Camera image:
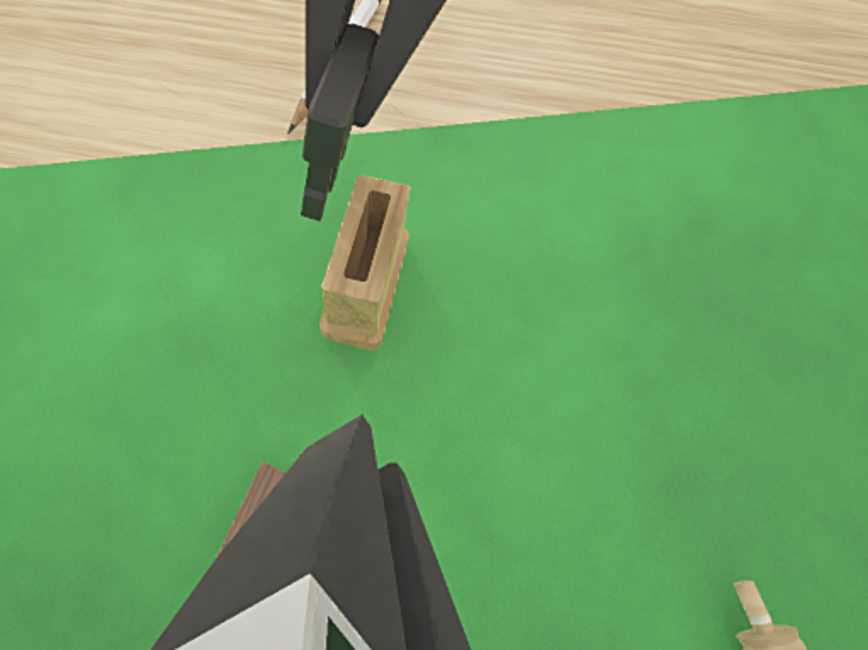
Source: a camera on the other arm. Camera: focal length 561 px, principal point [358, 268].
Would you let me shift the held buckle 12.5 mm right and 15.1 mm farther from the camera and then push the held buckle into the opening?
Not yet. That move goes the wrong way. Swing the held buckle's top 9° left, pivoting on its lower end. Shift the held buckle 12.5 mm right and 15.1 mm closer to the camera. Then guide it straight in.
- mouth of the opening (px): [368, 234]
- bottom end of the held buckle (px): [323, 183]
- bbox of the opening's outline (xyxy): [342, 189, 391, 283]
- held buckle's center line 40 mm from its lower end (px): [344, 77]
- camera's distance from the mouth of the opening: 16.0 cm
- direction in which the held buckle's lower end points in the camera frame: [-0.17, 0.47, 0.86]
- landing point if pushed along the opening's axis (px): [324, 191]
